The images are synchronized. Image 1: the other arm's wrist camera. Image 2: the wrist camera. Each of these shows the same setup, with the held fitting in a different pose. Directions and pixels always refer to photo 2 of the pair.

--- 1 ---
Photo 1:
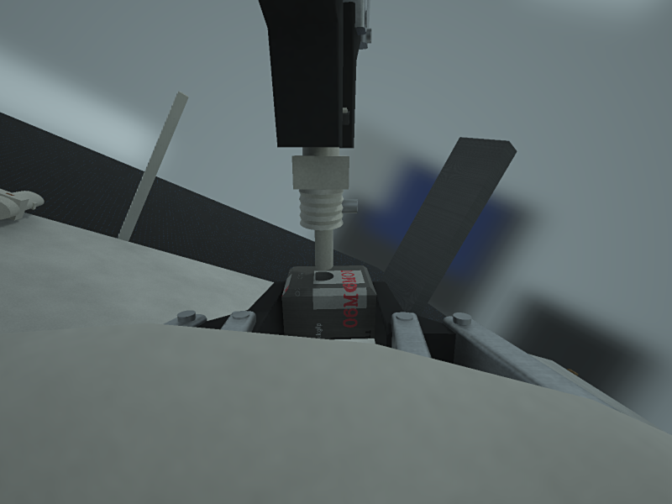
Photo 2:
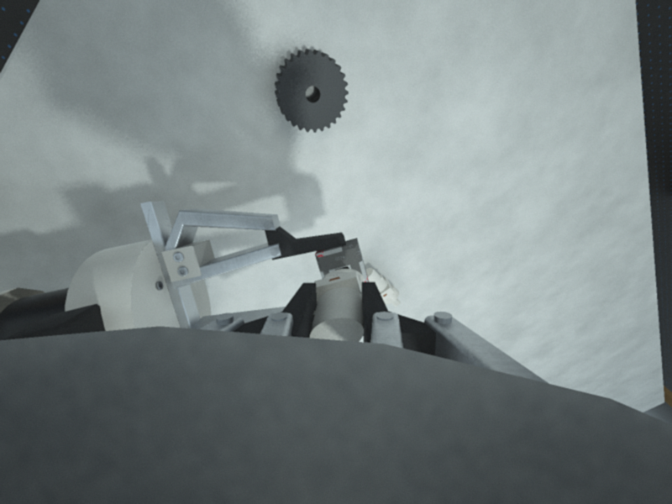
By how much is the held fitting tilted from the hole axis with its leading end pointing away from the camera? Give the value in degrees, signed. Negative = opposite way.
0
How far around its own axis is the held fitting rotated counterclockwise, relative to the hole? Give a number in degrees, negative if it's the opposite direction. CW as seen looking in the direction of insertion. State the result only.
0
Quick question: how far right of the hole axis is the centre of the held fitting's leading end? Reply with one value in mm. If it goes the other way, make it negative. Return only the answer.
0.0
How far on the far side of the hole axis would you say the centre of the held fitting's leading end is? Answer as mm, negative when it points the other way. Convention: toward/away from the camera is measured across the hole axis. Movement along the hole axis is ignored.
0.0
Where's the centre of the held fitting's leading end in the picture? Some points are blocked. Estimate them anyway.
x=342, y=274
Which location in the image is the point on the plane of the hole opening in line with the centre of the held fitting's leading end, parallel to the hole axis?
x=342, y=272
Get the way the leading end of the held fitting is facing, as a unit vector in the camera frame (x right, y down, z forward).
[0.05, -0.22, 0.98]
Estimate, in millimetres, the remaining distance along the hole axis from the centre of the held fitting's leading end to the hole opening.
3.8 mm

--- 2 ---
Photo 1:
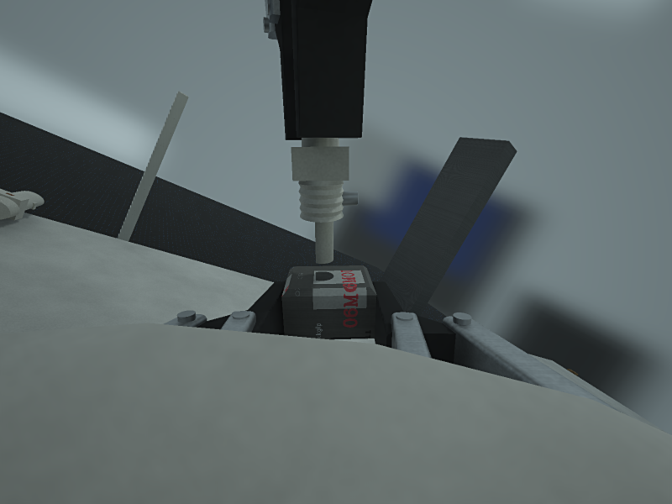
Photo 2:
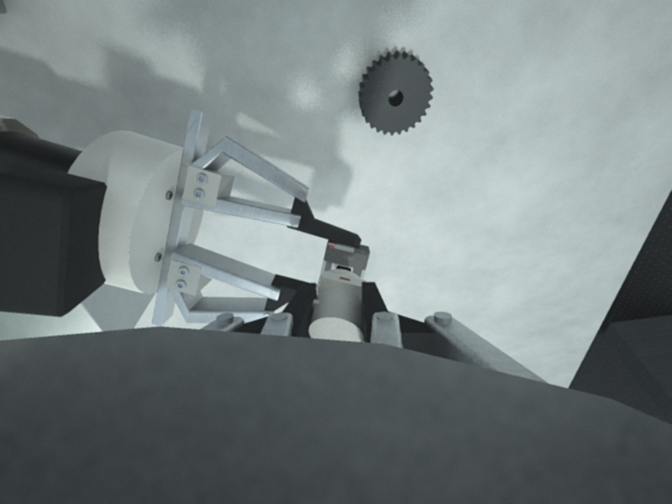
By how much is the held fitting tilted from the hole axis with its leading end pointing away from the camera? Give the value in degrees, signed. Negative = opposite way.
0
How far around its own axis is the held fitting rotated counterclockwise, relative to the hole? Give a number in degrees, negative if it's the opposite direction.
0
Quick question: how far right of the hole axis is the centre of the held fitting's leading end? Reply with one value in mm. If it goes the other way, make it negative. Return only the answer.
0.0
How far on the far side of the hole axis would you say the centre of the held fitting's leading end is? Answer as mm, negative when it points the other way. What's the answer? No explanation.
+0.3
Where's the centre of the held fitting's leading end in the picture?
x=342, y=274
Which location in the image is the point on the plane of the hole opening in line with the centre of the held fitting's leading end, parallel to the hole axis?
x=343, y=271
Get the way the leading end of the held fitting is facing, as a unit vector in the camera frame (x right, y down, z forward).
[0.06, -0.21, 0.98]
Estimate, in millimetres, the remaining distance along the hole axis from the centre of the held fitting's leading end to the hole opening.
6.5 mm

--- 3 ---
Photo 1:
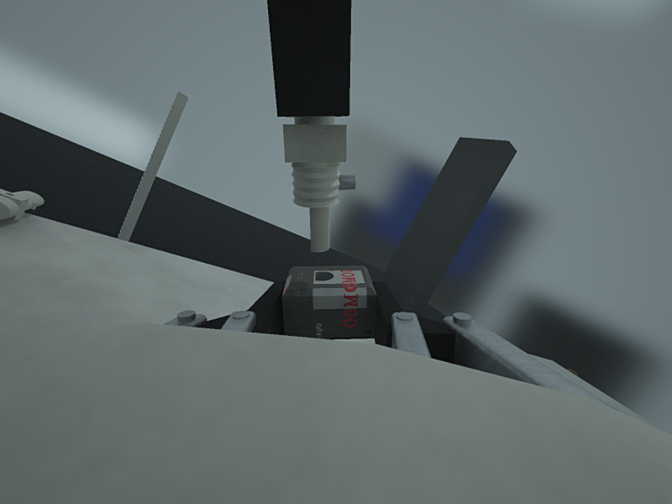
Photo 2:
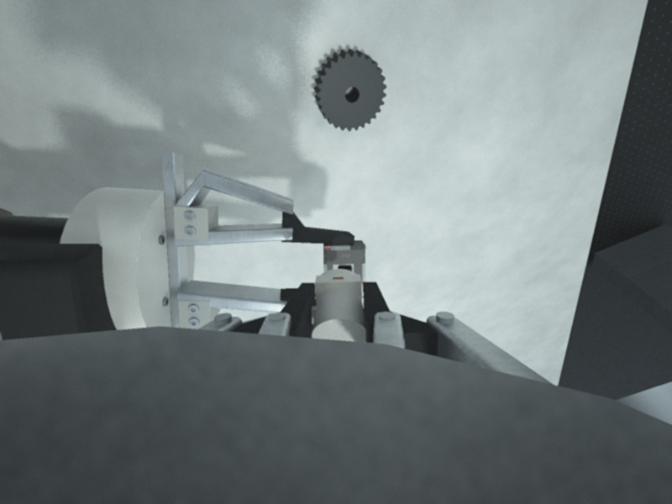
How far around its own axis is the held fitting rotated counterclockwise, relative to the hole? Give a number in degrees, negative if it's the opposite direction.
+1
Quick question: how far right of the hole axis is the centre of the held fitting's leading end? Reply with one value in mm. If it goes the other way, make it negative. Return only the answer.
-4.2
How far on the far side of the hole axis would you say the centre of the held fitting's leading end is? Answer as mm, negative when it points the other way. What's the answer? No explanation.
-2.1
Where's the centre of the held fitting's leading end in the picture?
x=338, y=273
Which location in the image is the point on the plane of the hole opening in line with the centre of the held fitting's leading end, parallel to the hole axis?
x=337, y=267
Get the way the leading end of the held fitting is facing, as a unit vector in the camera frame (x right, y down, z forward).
[0.00, -0.22, 0.97]
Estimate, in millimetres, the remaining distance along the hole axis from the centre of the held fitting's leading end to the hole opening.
12.6 mm

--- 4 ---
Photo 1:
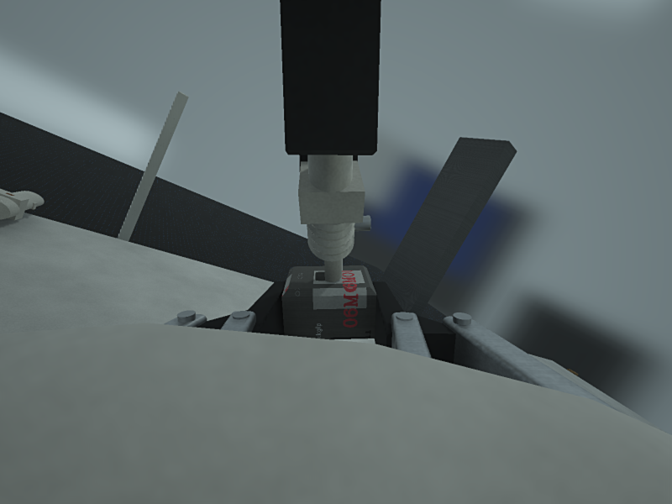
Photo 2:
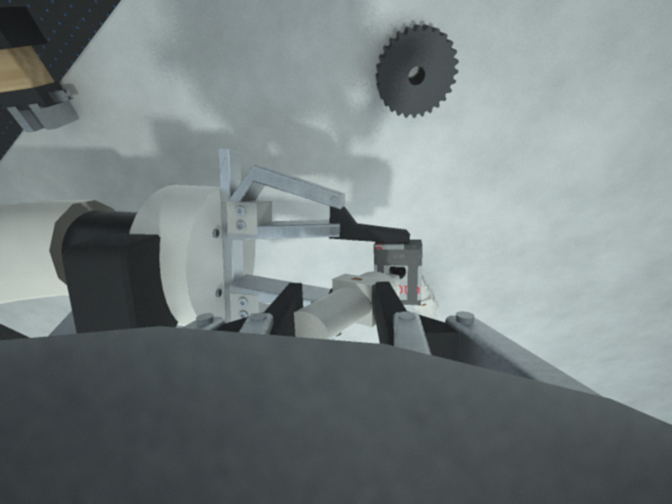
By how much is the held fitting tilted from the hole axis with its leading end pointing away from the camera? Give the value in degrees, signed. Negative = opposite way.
-3
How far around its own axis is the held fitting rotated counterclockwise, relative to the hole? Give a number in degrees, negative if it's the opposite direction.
+1
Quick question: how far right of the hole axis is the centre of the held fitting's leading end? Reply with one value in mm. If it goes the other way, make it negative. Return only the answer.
-1.9
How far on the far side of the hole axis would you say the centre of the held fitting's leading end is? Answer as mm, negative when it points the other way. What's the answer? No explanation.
+3.7
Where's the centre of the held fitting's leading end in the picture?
x=392, y=278
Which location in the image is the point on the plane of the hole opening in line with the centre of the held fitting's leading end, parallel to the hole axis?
x=392, y=277
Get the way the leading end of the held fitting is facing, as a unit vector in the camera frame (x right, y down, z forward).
[0.58, -0.18, 0.80]
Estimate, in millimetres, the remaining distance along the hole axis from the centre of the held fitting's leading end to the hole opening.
1.6 mm

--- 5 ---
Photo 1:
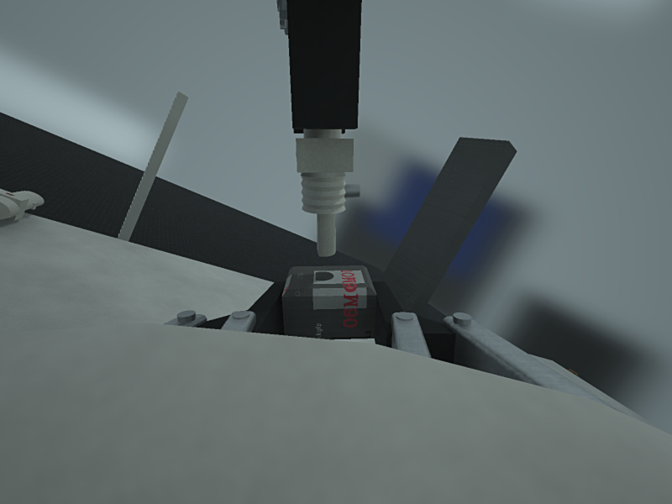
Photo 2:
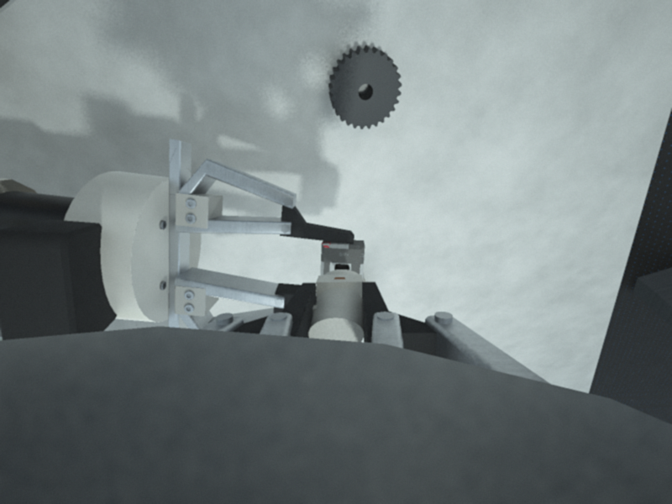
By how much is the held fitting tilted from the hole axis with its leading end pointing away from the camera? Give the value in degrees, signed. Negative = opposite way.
0
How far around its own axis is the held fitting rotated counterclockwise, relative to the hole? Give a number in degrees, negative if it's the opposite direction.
+5
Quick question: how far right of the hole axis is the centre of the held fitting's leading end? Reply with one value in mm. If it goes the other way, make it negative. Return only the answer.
+0.9
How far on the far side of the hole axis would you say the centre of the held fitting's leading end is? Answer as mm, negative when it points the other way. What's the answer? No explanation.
+0.9
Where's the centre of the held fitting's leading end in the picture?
x=342, y=274
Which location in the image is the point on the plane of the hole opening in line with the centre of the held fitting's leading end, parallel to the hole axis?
x=343, y=270
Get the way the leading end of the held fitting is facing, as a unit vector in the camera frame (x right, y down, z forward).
[0.06, -0.21, 0.98]
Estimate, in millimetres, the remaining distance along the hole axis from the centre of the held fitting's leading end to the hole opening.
8.9 mm
